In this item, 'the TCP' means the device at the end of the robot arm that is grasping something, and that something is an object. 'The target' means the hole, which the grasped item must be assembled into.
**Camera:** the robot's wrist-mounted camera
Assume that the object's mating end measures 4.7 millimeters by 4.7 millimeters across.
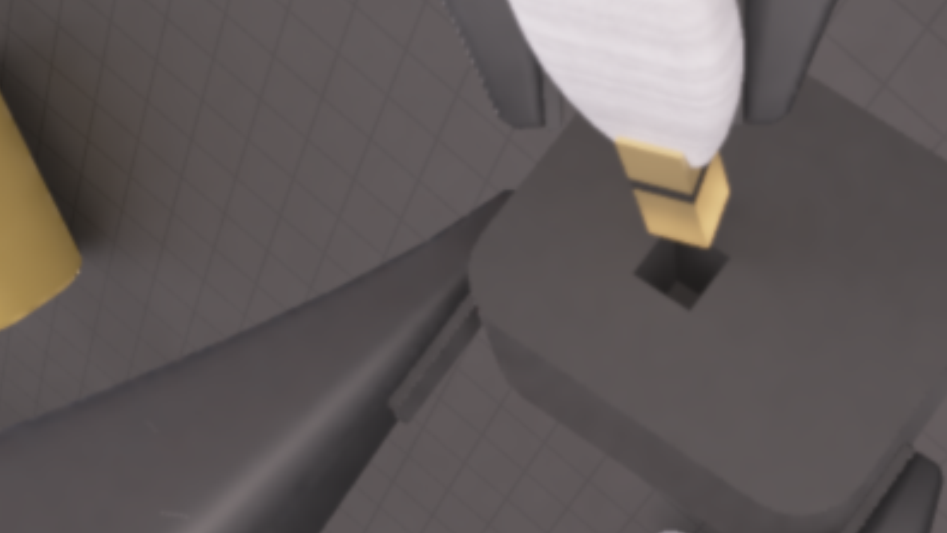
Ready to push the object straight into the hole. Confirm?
No. Swing the object's rear end 7 degrees to the right, pivoting on its leading end. Twist it 16 degrees clockwise, as seen from its rear end. Shift the object 0.8 mm to the left and 3.4 mm nearer to the camera. Then slide it straight in.
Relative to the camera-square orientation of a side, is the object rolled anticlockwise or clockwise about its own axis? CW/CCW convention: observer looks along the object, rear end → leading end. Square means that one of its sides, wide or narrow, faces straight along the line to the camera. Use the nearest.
Clockwise
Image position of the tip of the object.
[689, 213]
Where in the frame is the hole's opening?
[681, 265]
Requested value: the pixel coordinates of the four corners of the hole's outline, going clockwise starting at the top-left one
[673, 220], [730, 257], [689, 311], [632, 273]
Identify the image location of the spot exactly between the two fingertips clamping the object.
[643, 115]
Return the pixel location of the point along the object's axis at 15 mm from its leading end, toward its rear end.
[658, 115]
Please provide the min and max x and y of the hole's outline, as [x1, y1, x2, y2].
[632, 220, 730, 311]
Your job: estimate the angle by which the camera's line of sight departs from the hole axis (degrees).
24 degrees
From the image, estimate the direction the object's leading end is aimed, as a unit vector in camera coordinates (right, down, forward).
[0.15, 0.21, 0.97]
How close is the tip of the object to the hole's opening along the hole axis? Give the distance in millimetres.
1.7 mm
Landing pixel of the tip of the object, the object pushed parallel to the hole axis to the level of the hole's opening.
[689, 223]
